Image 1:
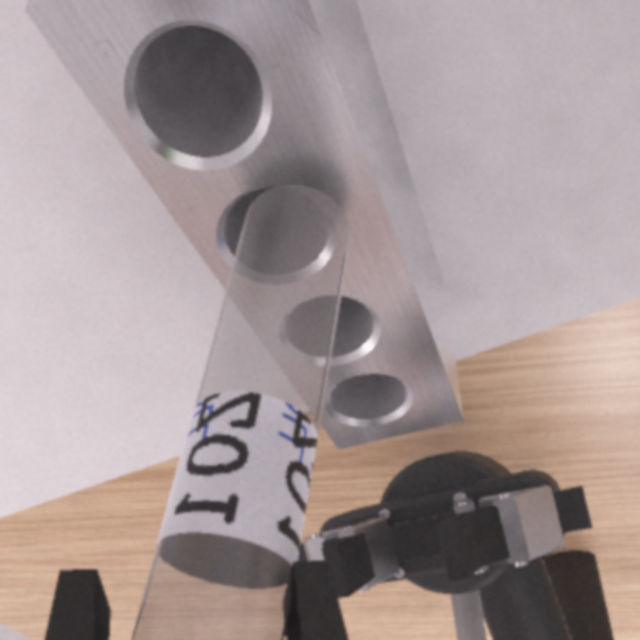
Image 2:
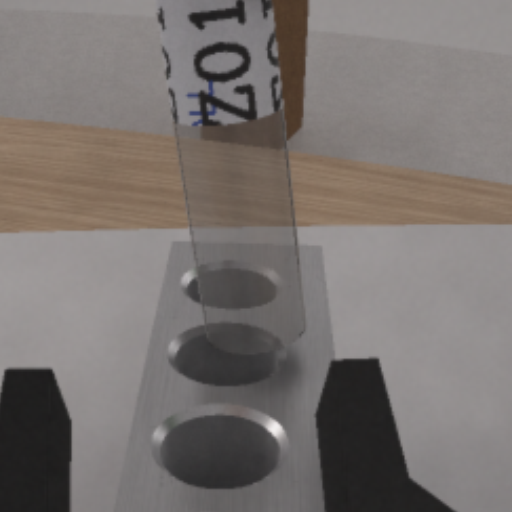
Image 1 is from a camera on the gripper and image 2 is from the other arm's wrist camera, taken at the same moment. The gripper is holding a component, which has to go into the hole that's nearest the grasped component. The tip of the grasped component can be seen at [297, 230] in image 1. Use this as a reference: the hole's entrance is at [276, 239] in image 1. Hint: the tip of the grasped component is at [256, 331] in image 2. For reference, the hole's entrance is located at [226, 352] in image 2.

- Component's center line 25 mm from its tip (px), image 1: [282, 301]
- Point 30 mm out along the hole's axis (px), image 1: [274, 322]
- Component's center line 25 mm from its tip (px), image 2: [245, 248]
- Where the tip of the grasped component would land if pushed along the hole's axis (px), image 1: [297, 217]
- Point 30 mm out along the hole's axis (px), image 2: [227, 254]
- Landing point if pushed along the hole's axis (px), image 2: [256, 346]
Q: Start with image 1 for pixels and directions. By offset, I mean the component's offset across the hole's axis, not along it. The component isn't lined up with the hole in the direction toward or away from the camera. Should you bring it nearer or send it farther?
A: Farther
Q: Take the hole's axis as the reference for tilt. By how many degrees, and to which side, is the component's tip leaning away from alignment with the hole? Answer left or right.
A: 9 degrees, right
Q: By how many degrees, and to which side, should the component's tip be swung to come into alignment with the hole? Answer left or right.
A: 9 degrees, left
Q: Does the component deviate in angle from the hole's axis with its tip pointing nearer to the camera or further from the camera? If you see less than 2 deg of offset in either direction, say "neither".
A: neither
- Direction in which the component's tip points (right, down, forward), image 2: [0.10, 0.90, 0.43]
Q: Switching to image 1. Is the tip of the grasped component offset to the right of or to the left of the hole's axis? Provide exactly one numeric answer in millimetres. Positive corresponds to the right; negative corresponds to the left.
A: 6
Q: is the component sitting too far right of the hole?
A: yes
